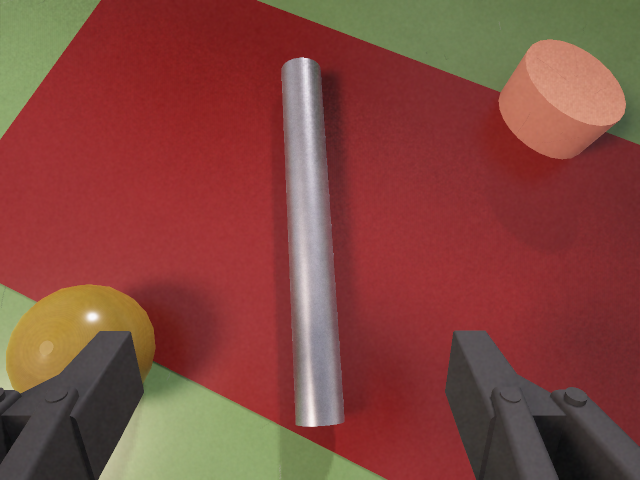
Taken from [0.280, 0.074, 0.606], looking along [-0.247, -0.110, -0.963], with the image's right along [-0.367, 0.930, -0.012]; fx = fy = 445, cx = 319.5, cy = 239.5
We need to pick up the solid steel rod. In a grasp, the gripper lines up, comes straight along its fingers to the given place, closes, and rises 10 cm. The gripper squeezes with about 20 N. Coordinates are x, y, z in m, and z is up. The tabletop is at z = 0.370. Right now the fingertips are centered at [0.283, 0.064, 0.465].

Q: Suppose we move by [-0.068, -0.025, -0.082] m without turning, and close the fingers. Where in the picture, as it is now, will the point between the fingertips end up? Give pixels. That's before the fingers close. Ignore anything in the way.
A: [309, 221]

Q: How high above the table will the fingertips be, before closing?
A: 0.013 m

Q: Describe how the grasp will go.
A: It's held firmly, and lifts cleanly.
